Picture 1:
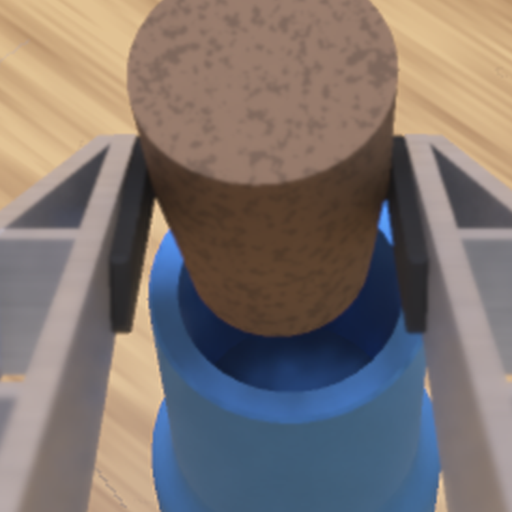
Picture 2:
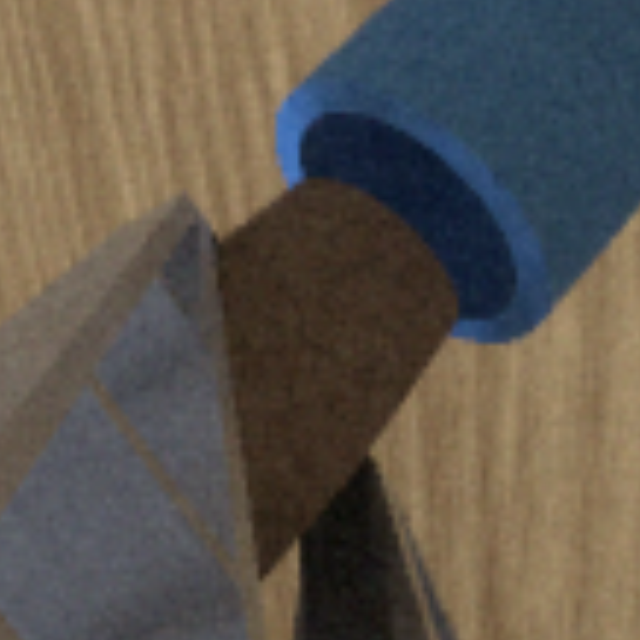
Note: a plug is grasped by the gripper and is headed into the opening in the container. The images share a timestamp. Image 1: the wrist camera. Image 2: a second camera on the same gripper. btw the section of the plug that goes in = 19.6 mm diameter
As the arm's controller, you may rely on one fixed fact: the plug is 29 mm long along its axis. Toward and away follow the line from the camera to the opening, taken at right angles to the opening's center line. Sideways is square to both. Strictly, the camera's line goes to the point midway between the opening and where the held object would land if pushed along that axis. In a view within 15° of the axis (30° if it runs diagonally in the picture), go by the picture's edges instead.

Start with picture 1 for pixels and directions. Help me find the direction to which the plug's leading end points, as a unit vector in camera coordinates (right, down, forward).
[0.05, 0.54, 0.84]
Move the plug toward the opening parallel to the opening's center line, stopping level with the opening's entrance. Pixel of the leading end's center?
(280, 273)
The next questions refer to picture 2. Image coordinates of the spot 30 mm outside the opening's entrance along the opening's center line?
(136, 487)
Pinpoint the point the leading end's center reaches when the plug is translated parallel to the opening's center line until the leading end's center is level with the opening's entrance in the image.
(400, 229)
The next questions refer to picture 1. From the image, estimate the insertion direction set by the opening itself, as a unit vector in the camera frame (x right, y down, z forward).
[0.02, 0.52, 0.86]
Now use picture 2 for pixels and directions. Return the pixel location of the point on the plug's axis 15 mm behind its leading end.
(242, 393)
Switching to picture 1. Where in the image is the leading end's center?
(279, 255)
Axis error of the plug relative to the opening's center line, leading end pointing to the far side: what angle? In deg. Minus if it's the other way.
-1.6
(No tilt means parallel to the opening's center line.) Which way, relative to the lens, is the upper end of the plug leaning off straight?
Away from the lens
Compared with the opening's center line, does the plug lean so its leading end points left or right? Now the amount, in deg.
Right, 1.3°
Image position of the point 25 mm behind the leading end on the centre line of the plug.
(264, 96)
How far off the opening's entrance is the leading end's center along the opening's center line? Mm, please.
3.5 mm
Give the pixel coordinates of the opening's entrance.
(290, 287)
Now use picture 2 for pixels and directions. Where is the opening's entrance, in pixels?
(405, 219)
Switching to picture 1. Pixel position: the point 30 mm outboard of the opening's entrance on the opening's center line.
(283, 108)
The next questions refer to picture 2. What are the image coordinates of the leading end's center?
(372, 258)
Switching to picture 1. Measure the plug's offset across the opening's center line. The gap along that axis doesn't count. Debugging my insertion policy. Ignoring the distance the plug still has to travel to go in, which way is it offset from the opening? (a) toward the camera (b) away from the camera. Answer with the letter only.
b
